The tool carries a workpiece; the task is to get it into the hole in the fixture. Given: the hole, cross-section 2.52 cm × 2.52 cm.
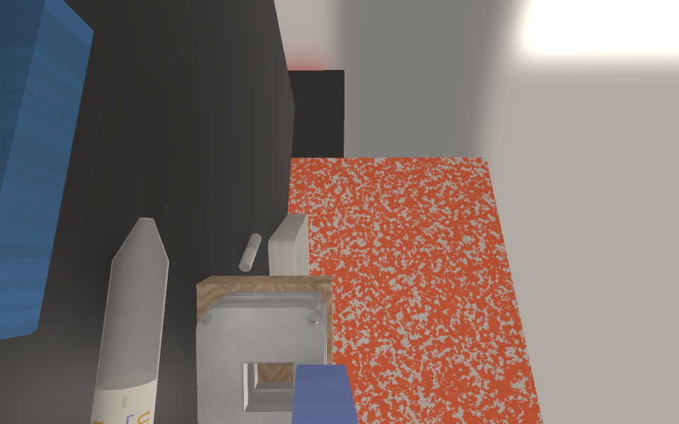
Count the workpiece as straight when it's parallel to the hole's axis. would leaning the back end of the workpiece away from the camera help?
yes
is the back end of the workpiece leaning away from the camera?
no
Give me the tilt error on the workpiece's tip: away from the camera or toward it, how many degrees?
Away from the camera, 3°
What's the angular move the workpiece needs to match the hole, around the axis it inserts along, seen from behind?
3 degrees counterclockwise
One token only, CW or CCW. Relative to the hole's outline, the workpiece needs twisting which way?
CCW
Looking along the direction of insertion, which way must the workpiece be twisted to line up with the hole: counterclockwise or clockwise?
counterclockwise
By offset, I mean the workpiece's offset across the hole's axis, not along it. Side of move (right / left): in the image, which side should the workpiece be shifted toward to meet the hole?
Left
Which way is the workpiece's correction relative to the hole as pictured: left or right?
Left
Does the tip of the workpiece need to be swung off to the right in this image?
Yes.
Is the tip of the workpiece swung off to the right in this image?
No.
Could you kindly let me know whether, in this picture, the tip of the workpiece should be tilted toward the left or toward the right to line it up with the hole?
The tip should be tilted toward the right.
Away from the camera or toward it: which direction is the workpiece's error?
Toward the camera.
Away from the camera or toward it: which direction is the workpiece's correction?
Away from the camera.
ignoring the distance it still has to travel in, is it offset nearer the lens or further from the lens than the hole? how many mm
nearer the lens, 12 mm
